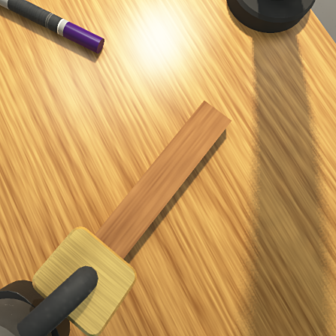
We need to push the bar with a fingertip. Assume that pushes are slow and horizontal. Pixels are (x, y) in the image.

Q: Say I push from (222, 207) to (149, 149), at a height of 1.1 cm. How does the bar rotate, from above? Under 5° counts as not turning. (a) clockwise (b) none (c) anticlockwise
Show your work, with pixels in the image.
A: In the image, it goes mostly left.
The center of mass is at (154, 188).
The push's line passes above the center of mass.
Pushing left, above the center of mass, turns it counterclockwise.
Answer: c
